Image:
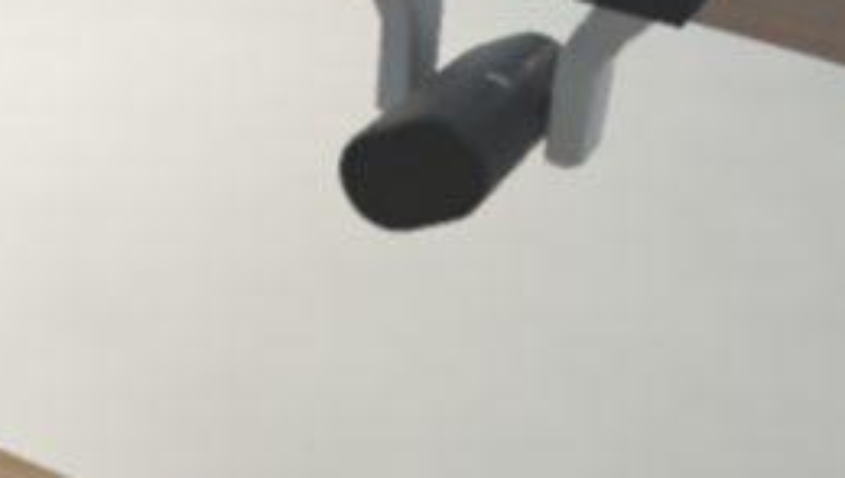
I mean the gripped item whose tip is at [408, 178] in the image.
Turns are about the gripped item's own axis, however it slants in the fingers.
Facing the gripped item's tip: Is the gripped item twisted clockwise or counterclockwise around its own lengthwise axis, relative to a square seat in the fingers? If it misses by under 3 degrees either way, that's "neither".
Counterclockwise
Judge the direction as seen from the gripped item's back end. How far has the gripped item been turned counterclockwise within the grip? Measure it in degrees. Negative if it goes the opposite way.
-31
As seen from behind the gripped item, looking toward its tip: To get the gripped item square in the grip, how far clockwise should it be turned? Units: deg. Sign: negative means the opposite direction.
-31
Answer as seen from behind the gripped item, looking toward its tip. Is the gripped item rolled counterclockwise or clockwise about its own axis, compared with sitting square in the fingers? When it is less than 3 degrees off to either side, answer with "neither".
Clockwise
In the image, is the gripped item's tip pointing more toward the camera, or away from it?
Toward
